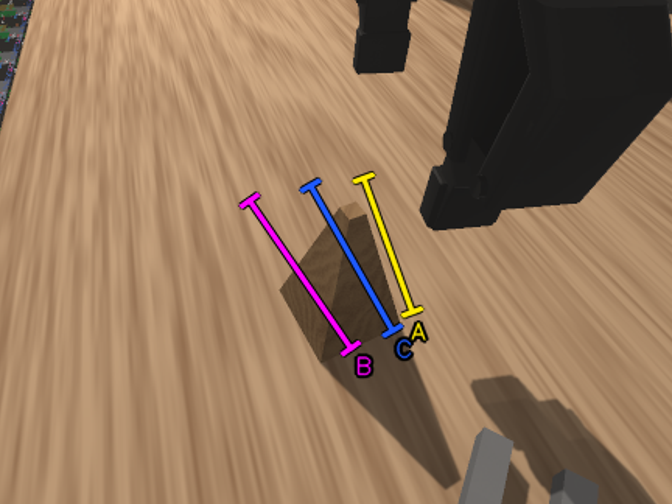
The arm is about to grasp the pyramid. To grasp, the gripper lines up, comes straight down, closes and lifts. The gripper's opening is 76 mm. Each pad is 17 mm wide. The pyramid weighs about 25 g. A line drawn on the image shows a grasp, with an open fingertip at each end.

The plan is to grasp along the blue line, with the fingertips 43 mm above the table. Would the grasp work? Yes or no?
Yes
